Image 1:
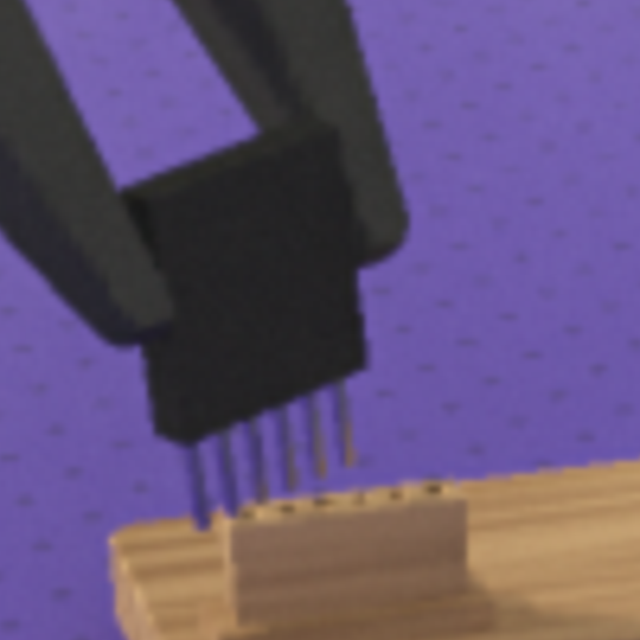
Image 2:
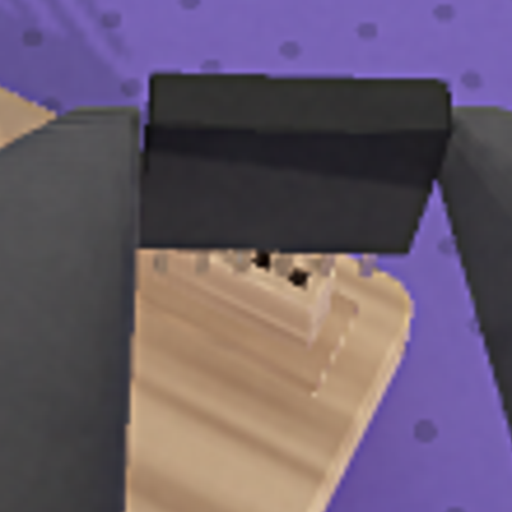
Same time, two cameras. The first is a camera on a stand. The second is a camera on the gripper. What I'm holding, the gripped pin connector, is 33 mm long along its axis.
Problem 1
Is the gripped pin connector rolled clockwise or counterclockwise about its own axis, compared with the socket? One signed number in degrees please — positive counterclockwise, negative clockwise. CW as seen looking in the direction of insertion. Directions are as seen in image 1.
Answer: +28

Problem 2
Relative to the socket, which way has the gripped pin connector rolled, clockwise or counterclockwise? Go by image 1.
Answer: counterclockwise

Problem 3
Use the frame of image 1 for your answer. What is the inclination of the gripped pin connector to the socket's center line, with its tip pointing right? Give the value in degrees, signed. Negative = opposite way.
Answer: +4

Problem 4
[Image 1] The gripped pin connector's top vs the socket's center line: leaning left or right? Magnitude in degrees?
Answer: 4° left

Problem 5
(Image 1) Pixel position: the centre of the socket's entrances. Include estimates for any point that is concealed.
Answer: (342, 500)

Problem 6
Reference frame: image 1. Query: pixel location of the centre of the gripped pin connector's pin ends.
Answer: (276, 496)

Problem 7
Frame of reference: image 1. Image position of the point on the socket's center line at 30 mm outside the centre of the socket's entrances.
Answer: (325, 188)

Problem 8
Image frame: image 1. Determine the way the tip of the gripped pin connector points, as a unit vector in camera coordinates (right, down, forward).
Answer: [0.07, 0.85, 0.52]

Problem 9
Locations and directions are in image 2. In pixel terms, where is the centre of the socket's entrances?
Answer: (208, 231)

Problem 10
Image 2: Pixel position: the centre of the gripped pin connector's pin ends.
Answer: (262, 269)

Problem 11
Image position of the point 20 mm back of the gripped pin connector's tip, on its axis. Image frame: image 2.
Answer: (284, 173)

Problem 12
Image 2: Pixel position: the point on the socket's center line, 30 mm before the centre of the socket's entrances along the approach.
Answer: (212, 61)

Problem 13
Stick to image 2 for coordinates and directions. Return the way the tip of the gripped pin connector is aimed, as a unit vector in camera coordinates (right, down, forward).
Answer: [-0.06, 0.55, 0.83]

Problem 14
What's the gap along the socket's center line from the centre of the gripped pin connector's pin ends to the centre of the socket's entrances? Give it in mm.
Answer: 0.7 mm

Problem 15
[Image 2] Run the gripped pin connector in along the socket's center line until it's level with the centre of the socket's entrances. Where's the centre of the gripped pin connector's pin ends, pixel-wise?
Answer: (262, 273)

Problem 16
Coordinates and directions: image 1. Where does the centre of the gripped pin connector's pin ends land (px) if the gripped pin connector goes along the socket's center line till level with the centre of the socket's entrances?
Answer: (276, 503)
